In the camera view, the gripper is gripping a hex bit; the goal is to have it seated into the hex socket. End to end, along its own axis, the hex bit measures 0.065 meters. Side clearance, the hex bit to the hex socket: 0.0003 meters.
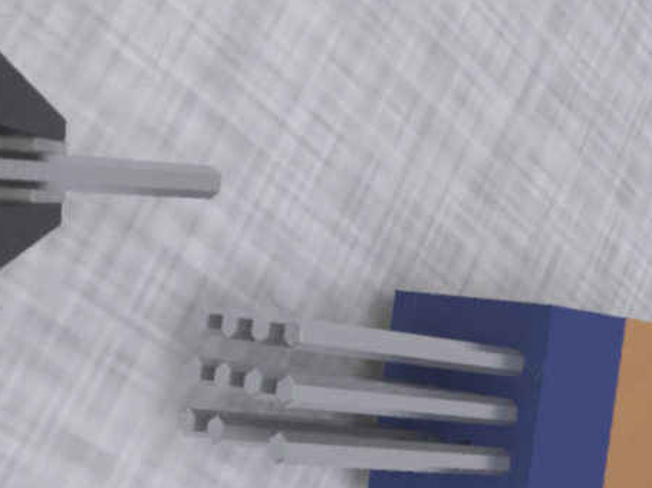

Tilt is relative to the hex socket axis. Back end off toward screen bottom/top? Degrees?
Toward screen bottom, 7°
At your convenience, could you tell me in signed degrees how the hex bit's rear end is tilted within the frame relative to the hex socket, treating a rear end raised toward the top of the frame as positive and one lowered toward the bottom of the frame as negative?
-7°
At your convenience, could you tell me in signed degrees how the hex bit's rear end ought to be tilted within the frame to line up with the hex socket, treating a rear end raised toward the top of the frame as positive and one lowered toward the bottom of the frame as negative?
+7°
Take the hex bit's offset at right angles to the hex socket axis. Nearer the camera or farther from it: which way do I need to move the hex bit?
Farther from it.
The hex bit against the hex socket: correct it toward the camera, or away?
away
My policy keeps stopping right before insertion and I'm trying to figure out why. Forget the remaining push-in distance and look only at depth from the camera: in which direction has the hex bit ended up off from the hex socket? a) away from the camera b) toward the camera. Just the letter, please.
b
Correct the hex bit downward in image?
Yes
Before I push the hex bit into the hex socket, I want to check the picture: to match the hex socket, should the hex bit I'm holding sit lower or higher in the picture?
lower
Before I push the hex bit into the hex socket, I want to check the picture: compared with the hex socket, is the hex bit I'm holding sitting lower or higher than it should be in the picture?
higher
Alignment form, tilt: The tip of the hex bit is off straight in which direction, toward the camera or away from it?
The tip is off straight by 3° away from the camera.
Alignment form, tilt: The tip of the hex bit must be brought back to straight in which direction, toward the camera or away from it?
The tip must be brought back 3° toward the camera.
